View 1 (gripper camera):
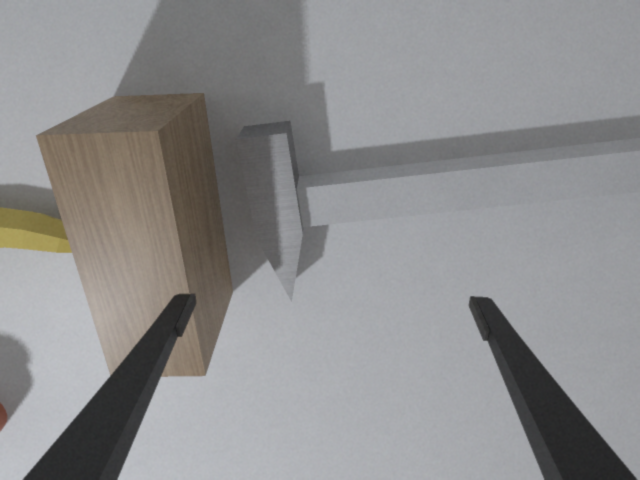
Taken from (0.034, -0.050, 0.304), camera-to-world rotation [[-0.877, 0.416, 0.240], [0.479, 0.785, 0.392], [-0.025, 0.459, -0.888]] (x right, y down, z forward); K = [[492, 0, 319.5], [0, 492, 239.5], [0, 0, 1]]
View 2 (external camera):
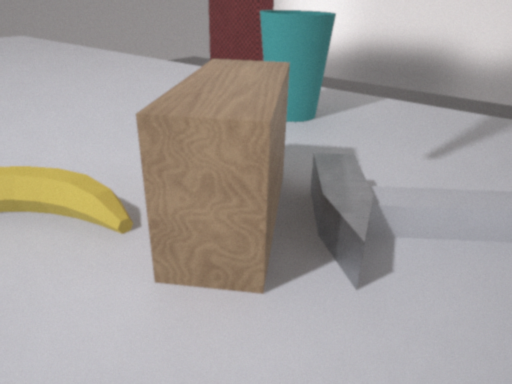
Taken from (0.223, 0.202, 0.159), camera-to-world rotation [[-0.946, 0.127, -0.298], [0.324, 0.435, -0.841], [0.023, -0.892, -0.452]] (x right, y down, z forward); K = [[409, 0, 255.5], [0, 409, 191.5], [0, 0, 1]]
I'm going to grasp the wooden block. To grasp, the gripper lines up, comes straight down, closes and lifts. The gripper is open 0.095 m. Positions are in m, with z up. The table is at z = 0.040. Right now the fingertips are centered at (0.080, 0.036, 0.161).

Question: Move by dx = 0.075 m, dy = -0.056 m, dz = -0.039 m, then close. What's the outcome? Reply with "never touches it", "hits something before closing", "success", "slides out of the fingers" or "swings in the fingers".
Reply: never touches it

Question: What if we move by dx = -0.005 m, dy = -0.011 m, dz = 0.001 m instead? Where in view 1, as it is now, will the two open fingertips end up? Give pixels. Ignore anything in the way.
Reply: (189, 271) and (472, 273)

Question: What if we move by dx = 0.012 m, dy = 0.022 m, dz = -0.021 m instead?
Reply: (216, 318) and (447, 321)

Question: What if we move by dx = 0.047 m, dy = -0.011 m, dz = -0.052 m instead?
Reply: (126, 257) and (333, 258)

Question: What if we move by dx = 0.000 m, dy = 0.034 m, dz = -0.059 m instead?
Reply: (267, 280) and (464, 282)

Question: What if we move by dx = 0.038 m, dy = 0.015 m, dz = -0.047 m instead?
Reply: (172, 296) and (376, 298)

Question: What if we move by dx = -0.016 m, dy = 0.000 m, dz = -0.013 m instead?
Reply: (240, 260) and (501, 262)
